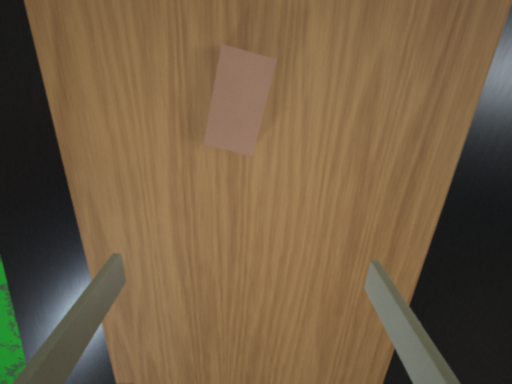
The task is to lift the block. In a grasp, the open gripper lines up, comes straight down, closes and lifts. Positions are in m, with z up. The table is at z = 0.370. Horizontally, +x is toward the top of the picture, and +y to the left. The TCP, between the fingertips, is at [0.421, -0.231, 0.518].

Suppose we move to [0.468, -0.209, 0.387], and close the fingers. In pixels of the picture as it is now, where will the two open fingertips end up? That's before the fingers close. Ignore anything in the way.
[156, 111] and [287, 116]

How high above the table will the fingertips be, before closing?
0.017 m

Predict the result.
It's held firmly, and lifts cleanly.

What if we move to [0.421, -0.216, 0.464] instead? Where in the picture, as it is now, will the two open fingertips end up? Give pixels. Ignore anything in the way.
[137, 209] and [308, 214]

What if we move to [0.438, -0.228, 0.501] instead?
[127, 212] and [352, 219]

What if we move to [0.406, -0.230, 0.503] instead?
[142, 271] and [349, 277]

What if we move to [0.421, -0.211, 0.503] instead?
[97, 246] and [314, 252]
